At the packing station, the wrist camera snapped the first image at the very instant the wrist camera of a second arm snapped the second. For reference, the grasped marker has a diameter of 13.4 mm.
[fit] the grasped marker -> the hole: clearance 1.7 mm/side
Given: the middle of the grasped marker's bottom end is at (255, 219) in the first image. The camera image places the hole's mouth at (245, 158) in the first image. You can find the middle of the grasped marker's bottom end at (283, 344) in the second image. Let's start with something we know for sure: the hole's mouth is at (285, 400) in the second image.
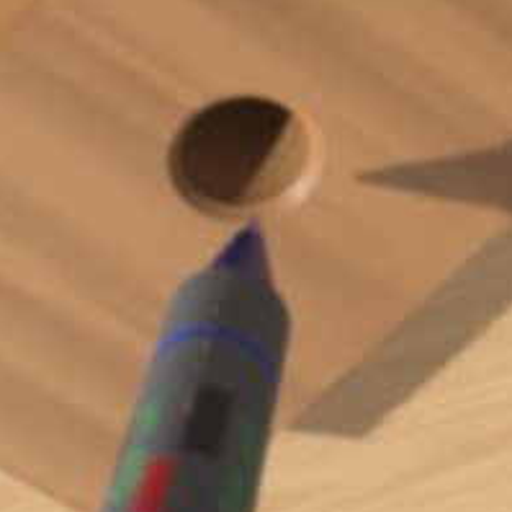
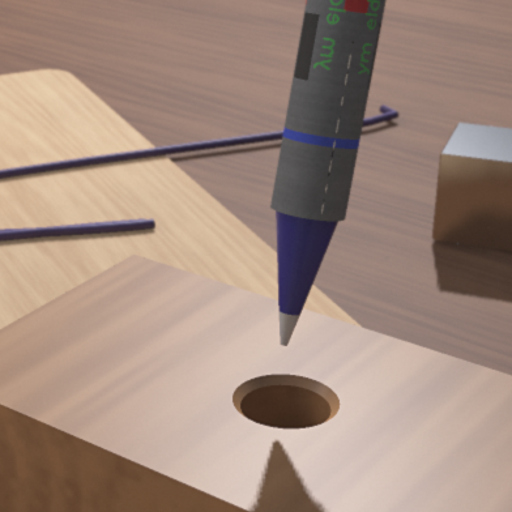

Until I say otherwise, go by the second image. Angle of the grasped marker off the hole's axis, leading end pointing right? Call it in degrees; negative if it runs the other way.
-7

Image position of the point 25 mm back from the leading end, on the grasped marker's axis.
(307, 212)

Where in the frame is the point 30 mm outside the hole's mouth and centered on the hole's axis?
(293, 255)

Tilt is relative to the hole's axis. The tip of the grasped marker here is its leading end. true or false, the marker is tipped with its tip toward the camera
true

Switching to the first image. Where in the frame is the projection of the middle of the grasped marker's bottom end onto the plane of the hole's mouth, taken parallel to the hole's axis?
(245, 164)

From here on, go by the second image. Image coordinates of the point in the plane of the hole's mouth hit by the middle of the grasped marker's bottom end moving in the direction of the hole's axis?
(281, 400)

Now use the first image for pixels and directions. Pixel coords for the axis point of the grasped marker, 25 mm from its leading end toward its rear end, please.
(228, 322)

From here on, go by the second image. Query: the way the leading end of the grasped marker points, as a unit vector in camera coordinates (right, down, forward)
[-0.13, 0.97, 0.23]

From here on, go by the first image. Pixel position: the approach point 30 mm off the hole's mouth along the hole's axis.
(273, 307)

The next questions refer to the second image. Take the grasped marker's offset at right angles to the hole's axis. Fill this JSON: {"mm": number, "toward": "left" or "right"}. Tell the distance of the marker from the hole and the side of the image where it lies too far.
{"mm": 0.9, "toward": "left"}

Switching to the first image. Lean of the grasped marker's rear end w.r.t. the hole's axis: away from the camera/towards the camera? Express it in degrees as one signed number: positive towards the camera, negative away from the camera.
+11

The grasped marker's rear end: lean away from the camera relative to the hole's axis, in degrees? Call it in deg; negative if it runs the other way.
-11

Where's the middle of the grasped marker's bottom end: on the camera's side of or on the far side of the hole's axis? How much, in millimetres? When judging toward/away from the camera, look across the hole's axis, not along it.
0.9 mm to the far side

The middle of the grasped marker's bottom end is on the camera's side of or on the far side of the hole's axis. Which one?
Far side

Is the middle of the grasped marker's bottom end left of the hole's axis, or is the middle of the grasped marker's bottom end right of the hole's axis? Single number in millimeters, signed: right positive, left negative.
-0.2
